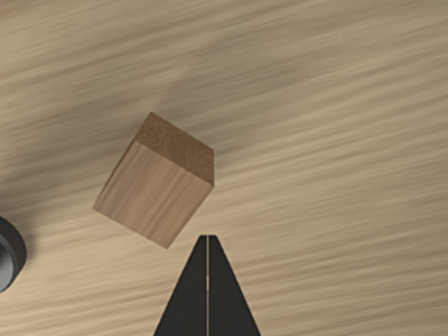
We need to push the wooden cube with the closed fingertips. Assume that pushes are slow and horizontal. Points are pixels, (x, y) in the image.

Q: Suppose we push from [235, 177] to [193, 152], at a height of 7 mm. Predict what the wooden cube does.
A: It slides, and turns counterclockwise by about 25° (seen from above).
